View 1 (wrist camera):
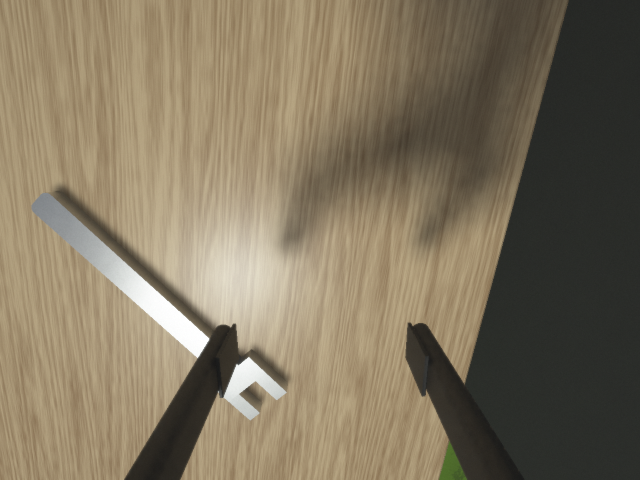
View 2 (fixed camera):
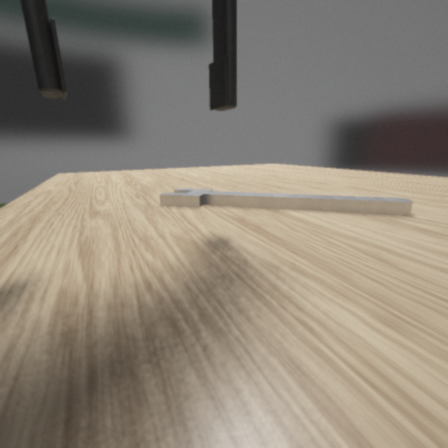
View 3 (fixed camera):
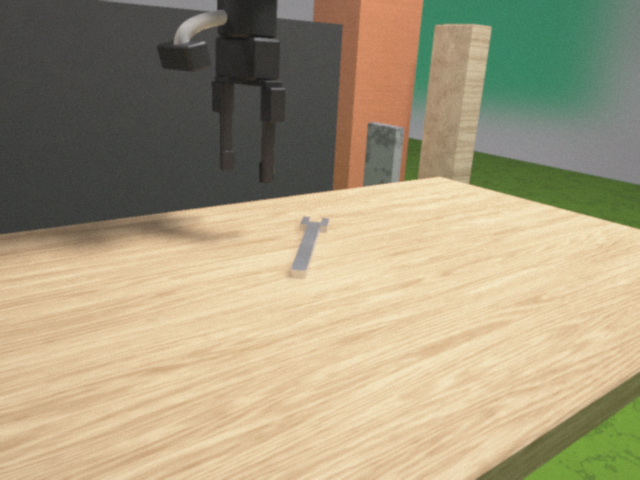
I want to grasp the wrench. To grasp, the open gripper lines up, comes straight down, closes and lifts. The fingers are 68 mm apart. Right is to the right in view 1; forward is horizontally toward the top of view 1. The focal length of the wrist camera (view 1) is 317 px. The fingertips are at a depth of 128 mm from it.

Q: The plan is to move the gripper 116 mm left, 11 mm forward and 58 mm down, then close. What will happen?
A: It's held firmly, and lifts cleanly.
